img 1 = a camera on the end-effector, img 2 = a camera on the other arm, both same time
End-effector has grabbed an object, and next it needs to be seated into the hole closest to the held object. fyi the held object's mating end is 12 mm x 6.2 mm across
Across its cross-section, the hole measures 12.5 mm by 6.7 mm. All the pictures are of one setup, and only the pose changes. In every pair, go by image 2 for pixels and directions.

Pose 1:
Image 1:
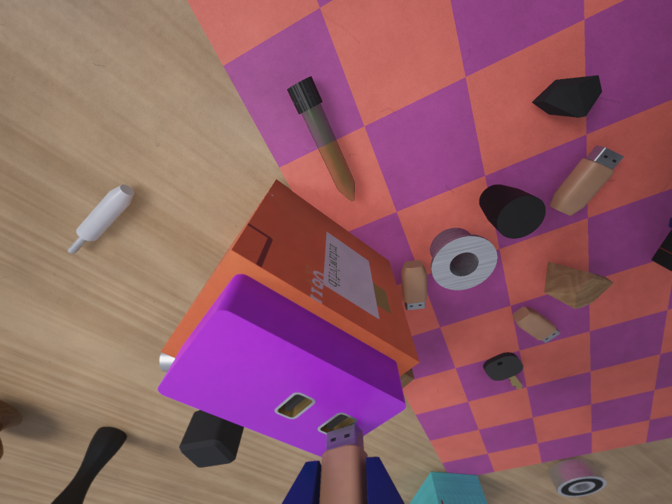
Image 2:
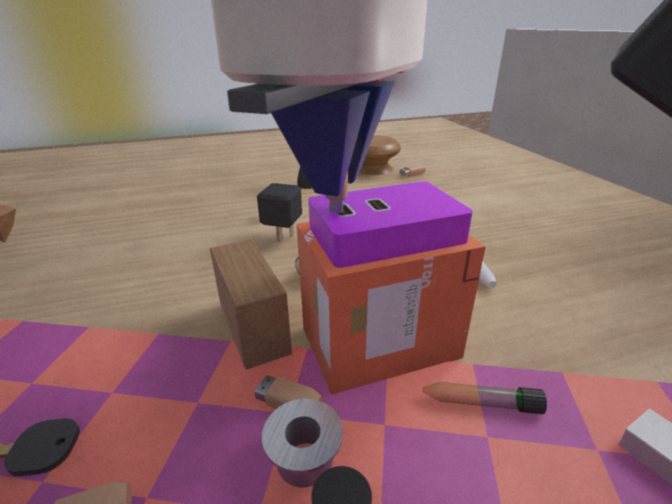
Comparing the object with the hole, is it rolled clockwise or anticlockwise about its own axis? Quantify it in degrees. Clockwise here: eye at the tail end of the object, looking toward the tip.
clockwise, 21.6 degrees
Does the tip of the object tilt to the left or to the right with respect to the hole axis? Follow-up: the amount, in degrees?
left, 0.2 degrees
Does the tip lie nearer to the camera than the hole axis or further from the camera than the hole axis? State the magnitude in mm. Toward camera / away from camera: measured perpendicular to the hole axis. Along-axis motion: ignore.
nearer, 1.2 mm
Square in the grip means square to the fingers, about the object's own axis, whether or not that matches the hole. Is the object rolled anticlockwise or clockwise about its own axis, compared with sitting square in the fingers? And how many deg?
anticlockwise, 19.6 degrees

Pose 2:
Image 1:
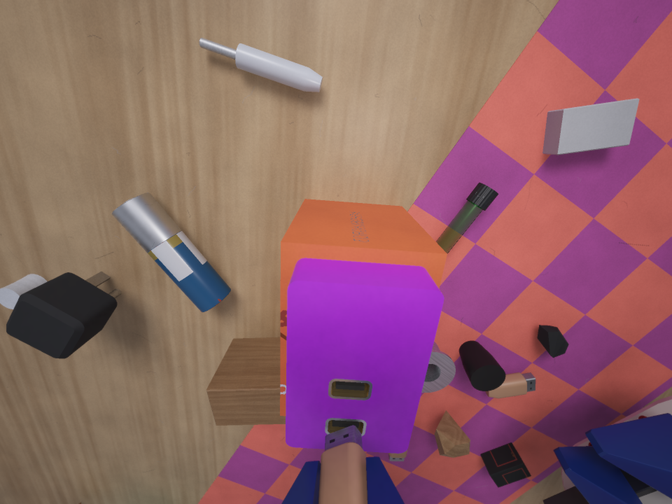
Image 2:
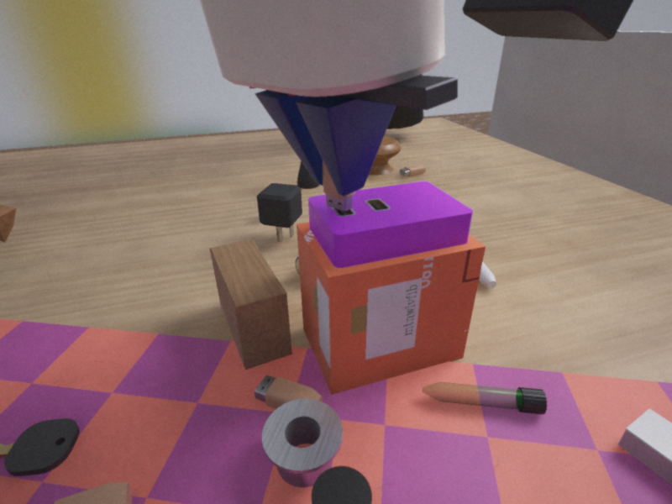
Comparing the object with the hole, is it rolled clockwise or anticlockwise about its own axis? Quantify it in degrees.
anticlockwise, 32.7 degrees
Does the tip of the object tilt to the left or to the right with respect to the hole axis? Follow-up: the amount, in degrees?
0.0 degrees
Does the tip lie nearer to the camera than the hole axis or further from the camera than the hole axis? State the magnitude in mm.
further, 0.1 mm
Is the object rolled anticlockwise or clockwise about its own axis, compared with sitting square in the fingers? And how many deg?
anticlockwise, 18.1 degrees

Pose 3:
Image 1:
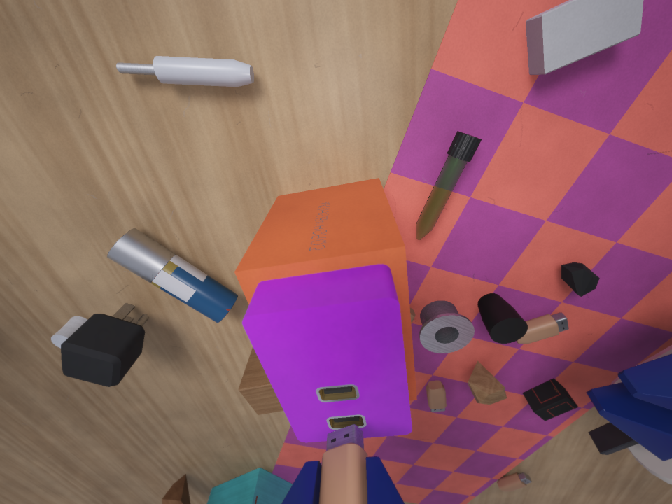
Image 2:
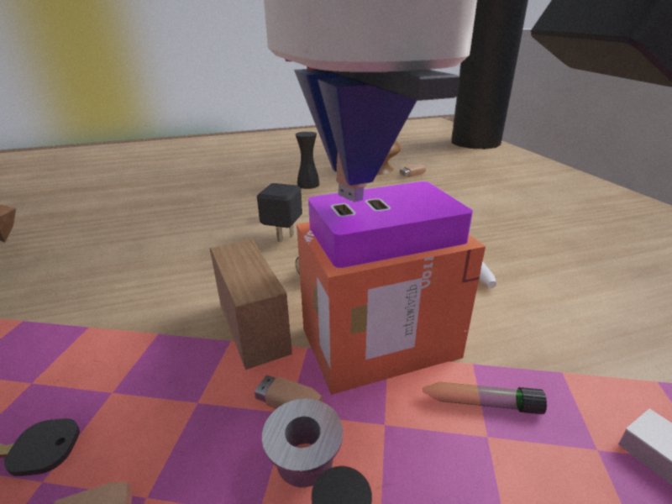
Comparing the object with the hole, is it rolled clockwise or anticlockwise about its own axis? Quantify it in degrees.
anticlockwise, 22.9 degrees
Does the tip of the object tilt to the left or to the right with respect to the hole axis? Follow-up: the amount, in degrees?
left, 3.7 degrees
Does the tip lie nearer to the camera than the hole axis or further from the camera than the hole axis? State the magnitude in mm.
further, 1.2 mm
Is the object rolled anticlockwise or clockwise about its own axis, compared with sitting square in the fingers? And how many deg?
anticlockwise, 22.9 degrees
